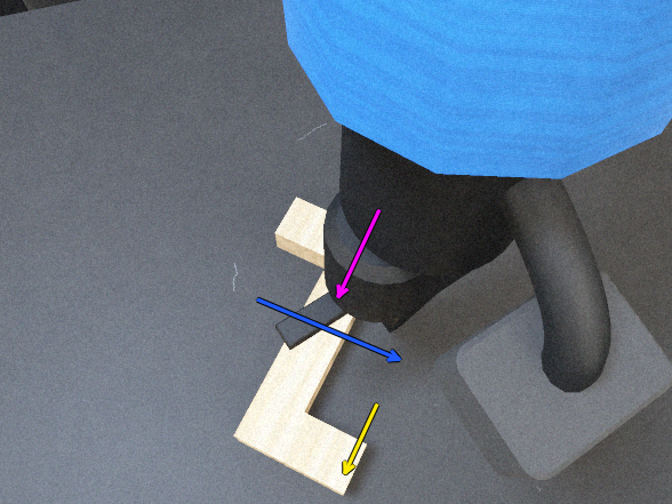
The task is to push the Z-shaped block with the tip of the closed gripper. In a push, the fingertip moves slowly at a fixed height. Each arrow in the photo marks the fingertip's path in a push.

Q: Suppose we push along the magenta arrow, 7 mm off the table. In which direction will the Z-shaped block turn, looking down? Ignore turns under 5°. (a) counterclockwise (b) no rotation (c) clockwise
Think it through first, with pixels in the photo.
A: The push goes from (378, 210) to (338, 296).
In the photo, it goes mostly down.
The center of mass is at (318, 336).
The push's line passes through the center of mass.
Pushing down, through the center of mass, slides it with almost no turn.
Answer: b
